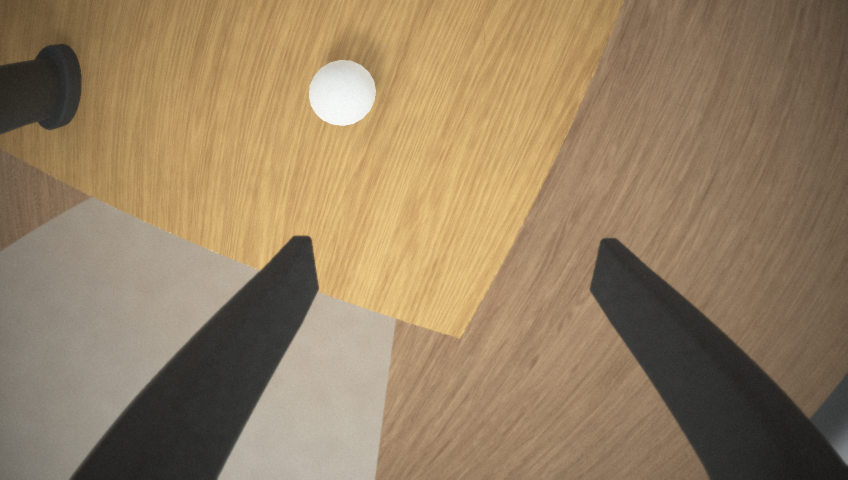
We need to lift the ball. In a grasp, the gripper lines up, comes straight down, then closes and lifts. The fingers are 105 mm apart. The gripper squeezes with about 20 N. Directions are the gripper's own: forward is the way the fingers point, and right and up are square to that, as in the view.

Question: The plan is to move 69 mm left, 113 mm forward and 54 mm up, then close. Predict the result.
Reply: It slips out of the fingers as they lift.
